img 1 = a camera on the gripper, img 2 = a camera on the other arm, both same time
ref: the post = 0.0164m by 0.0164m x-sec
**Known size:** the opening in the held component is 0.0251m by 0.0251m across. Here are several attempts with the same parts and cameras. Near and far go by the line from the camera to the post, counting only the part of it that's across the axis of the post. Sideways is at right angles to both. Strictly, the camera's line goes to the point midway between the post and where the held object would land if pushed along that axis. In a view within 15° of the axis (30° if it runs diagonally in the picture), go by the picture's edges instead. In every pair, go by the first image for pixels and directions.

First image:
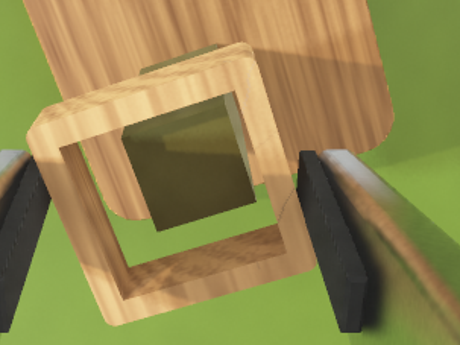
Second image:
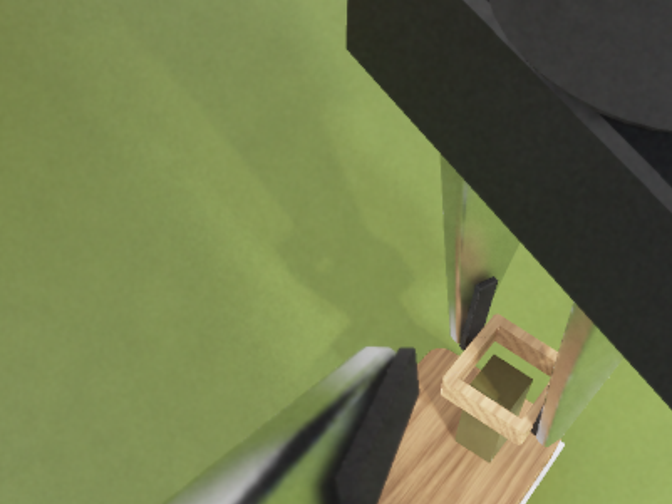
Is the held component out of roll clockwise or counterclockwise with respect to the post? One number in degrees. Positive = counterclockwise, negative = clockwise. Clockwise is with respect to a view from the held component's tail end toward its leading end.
0
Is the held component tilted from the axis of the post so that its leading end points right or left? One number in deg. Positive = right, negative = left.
0
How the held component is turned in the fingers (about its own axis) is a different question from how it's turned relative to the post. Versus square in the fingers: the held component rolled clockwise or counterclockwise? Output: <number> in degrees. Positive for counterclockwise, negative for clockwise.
19
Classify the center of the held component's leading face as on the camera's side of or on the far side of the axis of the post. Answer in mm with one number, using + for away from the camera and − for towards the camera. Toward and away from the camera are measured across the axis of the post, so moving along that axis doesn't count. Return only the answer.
0.4
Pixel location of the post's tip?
(189, 170)
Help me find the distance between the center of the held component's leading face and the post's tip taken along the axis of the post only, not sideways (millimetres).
0.8

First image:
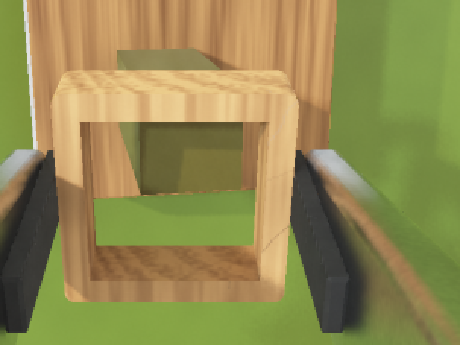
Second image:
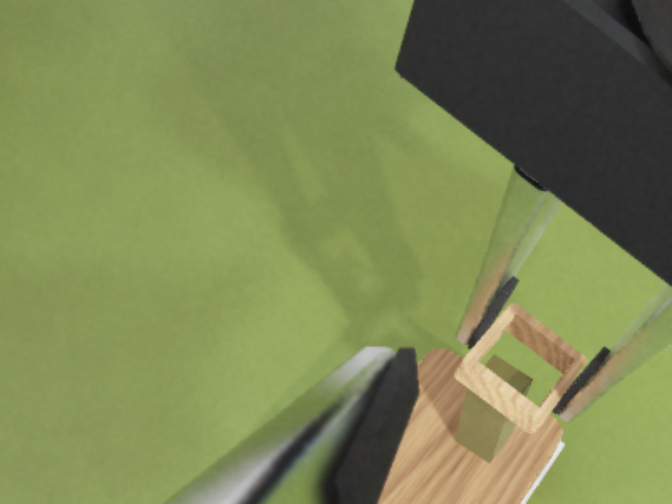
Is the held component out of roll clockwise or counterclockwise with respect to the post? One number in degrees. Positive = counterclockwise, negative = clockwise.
0
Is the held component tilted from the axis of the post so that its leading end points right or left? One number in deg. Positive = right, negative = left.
11
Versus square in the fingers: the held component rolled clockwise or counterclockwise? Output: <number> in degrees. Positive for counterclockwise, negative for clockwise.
0
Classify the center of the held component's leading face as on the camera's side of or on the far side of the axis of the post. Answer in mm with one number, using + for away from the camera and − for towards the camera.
1.6
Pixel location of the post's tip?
(191, 142)
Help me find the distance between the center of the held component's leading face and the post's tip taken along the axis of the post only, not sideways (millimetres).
4.5

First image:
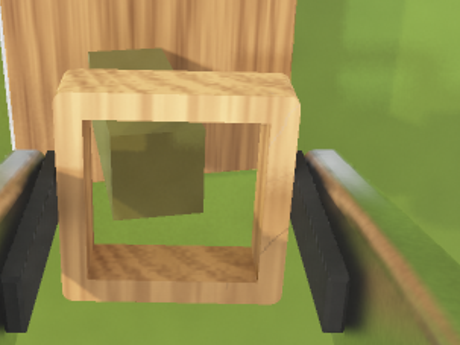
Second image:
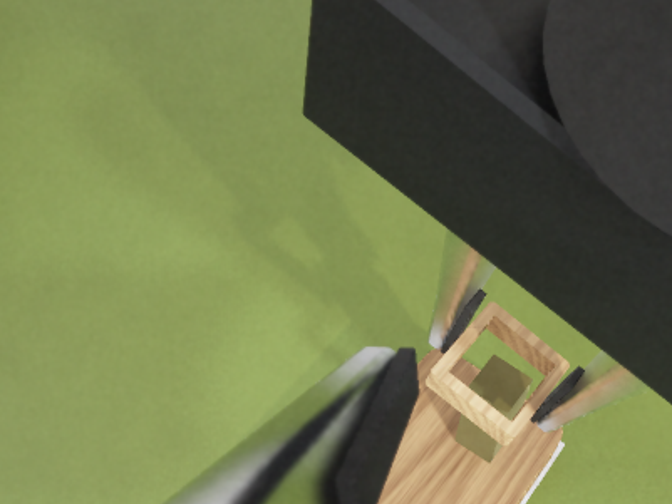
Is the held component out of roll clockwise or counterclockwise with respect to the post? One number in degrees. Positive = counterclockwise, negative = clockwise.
-1
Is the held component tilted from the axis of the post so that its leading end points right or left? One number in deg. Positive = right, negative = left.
9
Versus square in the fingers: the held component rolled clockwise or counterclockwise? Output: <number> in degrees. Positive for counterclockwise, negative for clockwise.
-1
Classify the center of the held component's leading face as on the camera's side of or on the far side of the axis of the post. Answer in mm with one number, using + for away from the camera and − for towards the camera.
-7.6
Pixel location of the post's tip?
(158, 176)
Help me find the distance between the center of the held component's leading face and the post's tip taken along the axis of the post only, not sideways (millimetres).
15.3

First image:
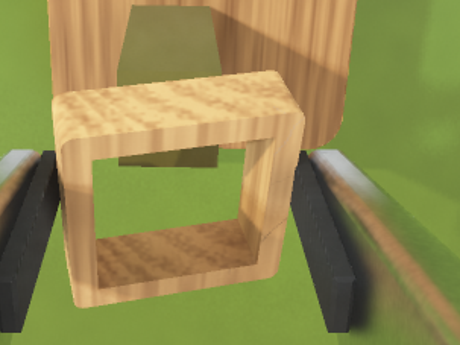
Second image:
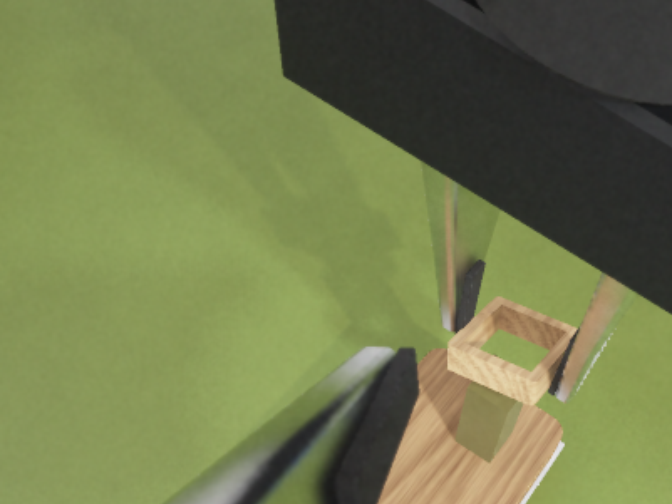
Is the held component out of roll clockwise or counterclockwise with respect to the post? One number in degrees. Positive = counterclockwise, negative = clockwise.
1
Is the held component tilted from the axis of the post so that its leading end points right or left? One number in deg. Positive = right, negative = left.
-14
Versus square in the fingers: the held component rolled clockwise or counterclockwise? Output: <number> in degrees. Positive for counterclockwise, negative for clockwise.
-2
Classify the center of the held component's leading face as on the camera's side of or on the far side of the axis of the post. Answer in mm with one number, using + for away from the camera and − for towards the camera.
4.4
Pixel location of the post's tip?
(168, 120)
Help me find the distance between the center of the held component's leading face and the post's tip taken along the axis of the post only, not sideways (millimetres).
9.7

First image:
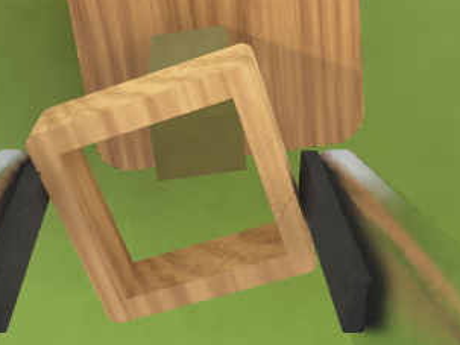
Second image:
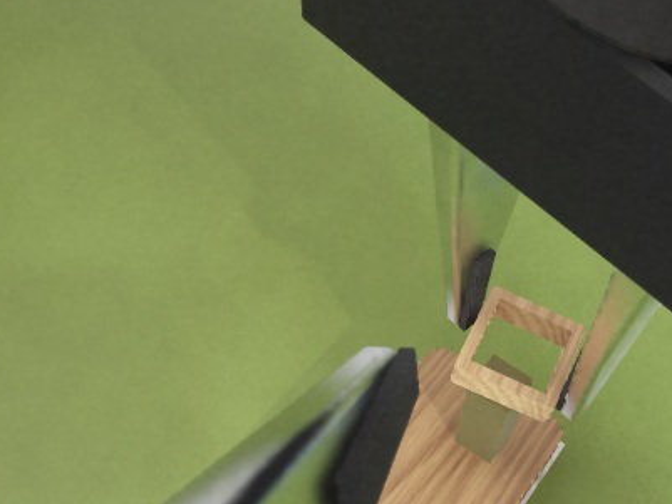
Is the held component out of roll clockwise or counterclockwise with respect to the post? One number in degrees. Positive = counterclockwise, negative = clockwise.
12
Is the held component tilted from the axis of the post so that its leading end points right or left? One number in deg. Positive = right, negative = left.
3
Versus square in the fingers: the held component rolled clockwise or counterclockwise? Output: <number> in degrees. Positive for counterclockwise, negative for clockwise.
20
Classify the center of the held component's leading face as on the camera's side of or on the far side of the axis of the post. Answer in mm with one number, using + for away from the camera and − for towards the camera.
-1.2
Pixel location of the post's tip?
(196, 133)
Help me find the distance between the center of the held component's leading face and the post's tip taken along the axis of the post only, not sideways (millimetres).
20.9

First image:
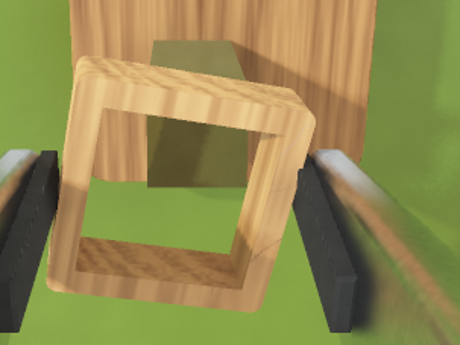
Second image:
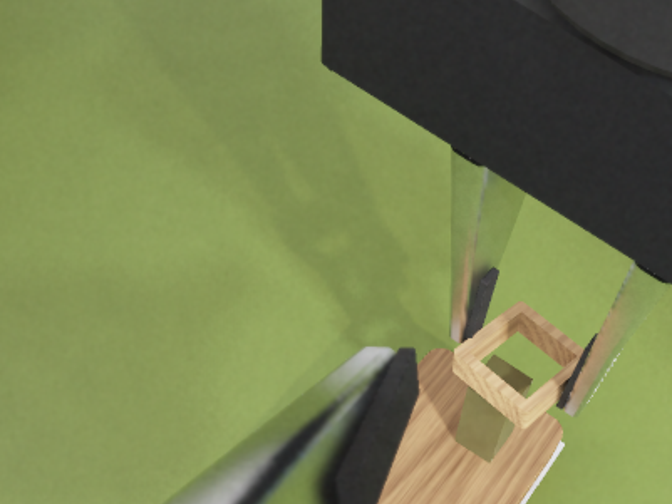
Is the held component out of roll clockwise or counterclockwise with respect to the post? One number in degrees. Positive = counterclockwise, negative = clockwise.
-11
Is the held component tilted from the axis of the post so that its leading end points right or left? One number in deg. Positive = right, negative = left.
-6
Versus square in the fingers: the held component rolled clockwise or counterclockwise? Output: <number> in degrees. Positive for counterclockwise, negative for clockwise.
-12
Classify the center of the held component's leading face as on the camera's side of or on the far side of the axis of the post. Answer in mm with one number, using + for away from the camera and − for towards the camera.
2.3
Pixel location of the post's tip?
(197, 140)
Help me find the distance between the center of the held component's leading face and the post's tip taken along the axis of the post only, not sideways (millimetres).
9.1
